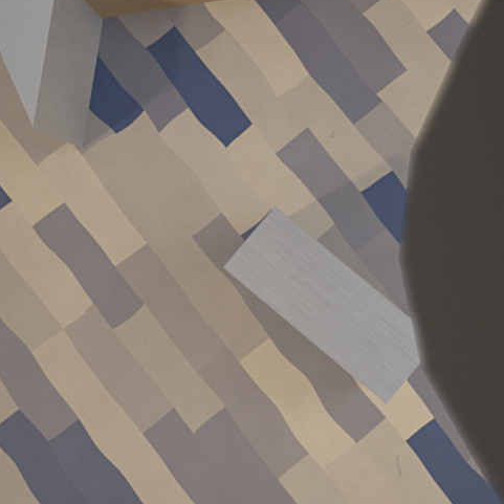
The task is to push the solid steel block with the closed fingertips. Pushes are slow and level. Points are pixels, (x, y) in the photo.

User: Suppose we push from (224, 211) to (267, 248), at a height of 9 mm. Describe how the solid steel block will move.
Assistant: It slides along with almost no turn.
